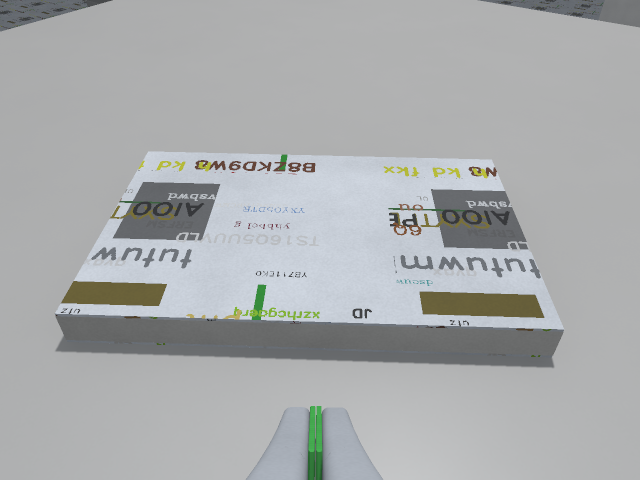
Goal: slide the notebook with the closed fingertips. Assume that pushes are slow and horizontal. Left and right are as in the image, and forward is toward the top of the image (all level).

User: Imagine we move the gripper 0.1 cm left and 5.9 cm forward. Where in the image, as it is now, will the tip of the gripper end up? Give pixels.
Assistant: (314, 262)

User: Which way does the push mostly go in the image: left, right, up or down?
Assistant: up

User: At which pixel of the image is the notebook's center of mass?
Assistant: (313, 235)

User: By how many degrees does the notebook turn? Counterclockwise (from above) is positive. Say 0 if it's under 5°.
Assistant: 0

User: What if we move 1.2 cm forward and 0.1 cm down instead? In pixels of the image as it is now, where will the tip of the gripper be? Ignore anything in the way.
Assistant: (316, 383)

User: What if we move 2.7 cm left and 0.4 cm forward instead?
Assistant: (209, 407)

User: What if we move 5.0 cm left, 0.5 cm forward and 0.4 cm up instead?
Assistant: (112, 393)

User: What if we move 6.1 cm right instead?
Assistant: (565, 423)
